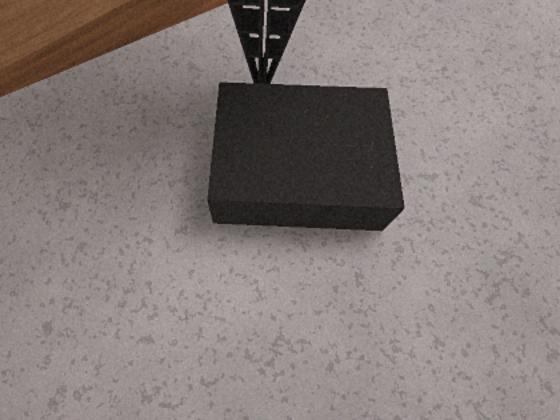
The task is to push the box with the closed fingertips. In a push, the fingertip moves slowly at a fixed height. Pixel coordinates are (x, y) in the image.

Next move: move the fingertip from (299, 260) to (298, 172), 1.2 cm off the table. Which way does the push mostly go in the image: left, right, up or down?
up

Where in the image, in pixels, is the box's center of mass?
(300, 155)

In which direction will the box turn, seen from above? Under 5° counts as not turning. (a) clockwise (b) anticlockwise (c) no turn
c
